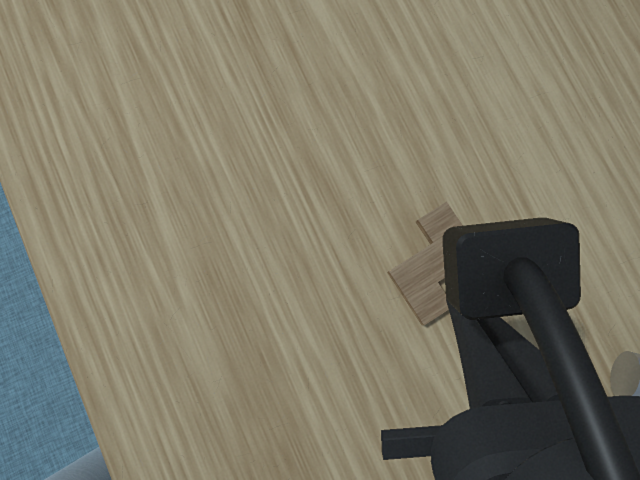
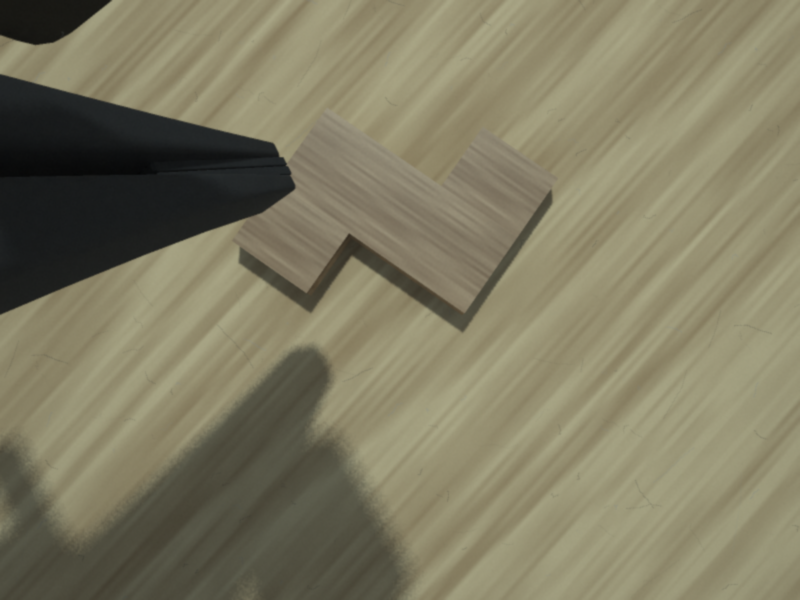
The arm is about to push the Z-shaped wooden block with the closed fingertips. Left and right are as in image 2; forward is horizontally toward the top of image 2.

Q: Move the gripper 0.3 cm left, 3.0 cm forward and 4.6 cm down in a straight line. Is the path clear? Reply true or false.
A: true
